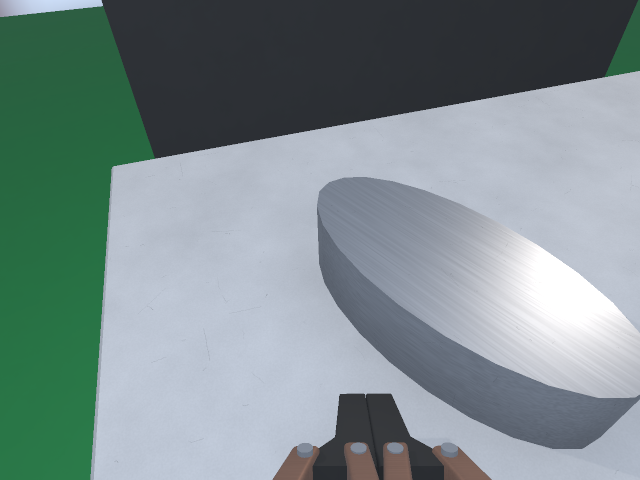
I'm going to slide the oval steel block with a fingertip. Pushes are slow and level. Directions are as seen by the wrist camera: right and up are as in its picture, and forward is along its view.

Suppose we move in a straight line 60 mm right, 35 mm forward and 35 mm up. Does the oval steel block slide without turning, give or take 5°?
No.
